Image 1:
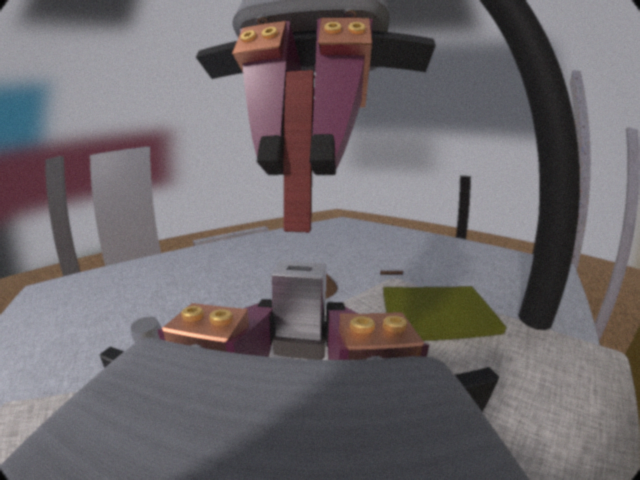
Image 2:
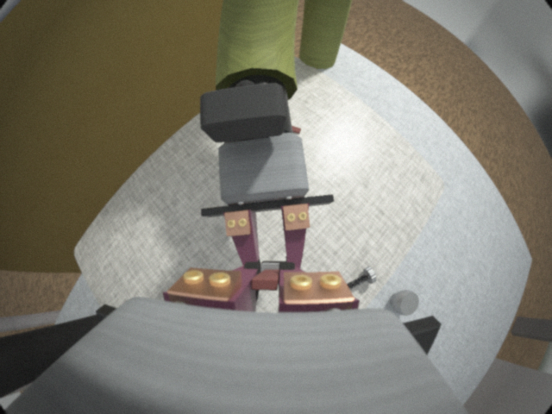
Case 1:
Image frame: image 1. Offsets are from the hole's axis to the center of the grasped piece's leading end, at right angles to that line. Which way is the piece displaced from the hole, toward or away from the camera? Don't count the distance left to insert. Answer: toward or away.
toward
